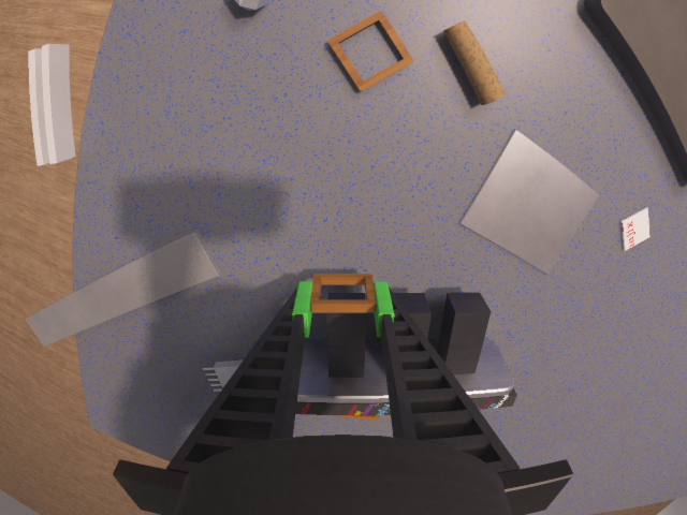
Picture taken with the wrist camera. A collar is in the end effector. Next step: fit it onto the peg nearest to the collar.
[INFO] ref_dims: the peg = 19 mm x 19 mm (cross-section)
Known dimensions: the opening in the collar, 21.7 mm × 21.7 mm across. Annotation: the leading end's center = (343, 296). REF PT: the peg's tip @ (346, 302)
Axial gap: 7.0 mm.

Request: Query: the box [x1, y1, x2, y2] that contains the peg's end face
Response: [326, 292, 366, 313]
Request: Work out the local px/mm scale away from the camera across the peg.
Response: 1.1
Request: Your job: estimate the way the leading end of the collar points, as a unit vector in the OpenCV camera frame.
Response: [0.00, 0.90, 0.43]
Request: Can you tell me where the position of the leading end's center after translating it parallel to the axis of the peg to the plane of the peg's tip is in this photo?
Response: (343, 308)
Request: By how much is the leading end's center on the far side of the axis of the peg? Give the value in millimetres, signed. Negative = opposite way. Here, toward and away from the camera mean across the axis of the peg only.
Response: -5.5
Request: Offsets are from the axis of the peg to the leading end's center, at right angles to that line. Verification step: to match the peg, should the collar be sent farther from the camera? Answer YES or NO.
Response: YES
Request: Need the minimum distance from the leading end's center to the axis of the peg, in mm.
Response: 5.8 mm
